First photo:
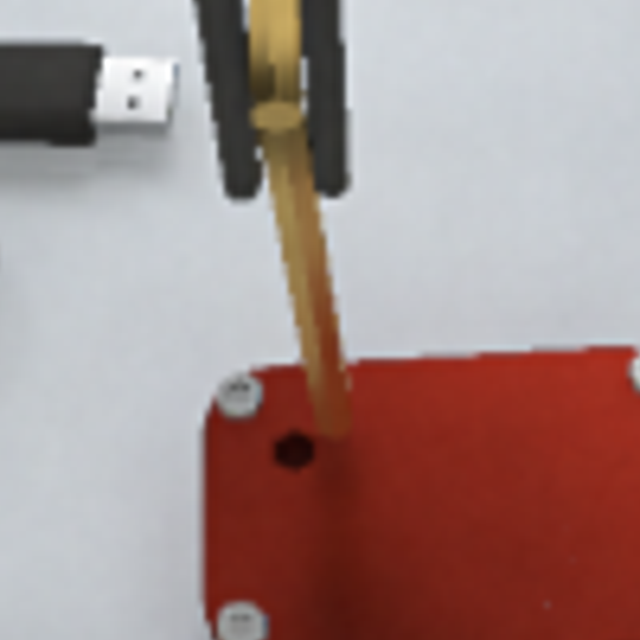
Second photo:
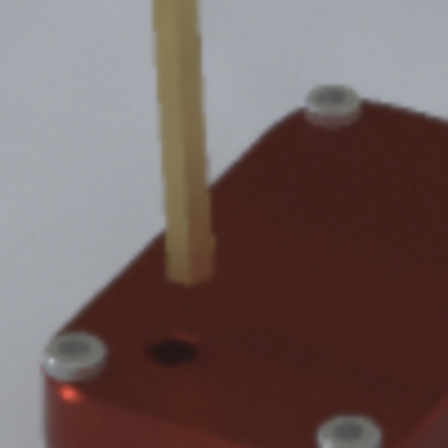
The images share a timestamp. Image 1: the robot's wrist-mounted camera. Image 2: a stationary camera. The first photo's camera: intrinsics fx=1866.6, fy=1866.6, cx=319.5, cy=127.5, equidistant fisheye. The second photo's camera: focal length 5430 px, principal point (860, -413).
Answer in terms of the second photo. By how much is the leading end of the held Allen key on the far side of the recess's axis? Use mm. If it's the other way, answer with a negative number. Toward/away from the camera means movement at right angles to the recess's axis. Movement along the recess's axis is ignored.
+5.6
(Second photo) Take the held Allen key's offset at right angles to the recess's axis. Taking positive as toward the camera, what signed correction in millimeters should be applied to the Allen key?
+5.6 mm
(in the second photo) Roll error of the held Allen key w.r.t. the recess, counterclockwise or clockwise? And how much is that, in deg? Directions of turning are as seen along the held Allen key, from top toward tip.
Hard to tell from this view: probably between 12 deg clockwise and 24 deg counterclockwise. I'd look again from closer, or from another side.
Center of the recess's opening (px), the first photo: (294, 448)
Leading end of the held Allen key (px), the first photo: (335, 422)
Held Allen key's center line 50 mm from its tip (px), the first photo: (301, 230)
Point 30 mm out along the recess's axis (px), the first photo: (277, 352)
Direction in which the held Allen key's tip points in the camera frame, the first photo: [0.08, 0.56, 0.82]
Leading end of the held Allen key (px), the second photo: (191, 273)
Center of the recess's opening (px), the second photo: (172, 348)
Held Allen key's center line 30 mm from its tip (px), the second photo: (177, 38)
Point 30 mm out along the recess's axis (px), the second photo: (167, 112)
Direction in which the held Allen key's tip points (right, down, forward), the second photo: [-0.01, 0.89, 0.46]
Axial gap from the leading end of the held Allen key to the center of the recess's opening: 5.9 mm
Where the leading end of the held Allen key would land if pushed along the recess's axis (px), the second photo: (192, 318)
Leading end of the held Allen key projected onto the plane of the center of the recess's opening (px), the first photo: (337, 439)
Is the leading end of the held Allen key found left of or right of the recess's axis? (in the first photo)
Right
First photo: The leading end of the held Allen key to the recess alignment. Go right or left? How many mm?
Left, 6.0 mm
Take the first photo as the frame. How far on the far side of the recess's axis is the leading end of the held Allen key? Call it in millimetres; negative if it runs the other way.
+0.4
